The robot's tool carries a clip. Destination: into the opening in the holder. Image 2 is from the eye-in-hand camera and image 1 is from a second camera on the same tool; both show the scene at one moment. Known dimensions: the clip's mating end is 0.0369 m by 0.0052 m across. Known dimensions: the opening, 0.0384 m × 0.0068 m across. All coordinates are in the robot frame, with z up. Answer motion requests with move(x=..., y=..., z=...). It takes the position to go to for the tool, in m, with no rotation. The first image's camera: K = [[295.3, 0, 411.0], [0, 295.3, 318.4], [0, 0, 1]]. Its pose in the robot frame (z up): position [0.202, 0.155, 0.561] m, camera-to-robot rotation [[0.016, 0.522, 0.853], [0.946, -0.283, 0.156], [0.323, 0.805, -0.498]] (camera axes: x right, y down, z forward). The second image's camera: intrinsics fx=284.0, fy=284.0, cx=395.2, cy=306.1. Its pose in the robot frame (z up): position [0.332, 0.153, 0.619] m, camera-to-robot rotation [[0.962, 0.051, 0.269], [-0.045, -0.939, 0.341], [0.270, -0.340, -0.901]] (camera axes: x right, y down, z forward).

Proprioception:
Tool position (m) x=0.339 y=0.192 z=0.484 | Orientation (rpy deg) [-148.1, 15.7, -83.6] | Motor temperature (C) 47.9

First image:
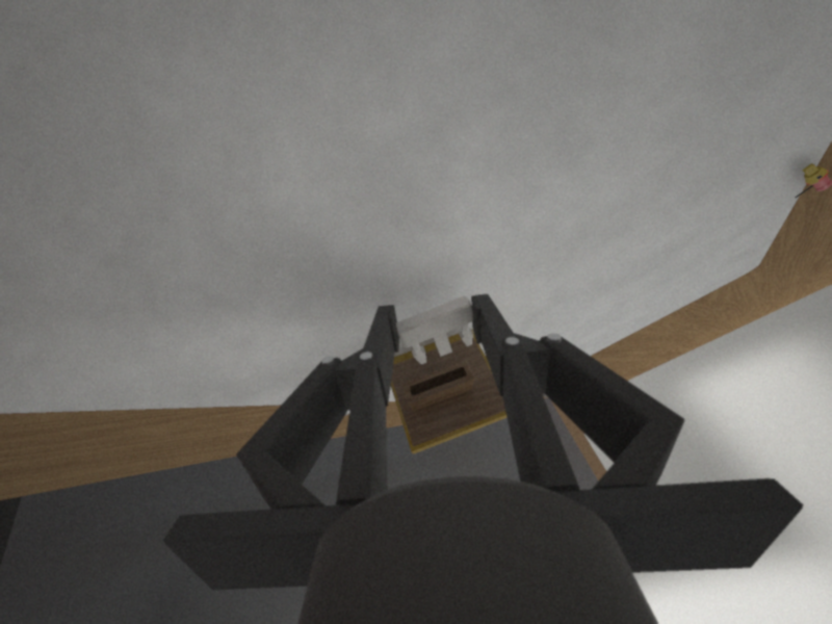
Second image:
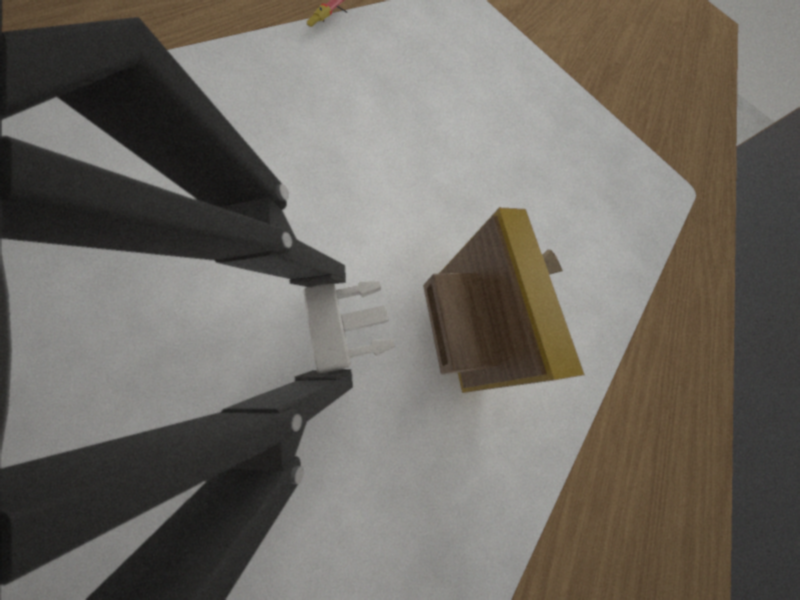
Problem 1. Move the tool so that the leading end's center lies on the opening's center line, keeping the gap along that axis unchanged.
move(x=0.340, y=0.183, z=0.494)
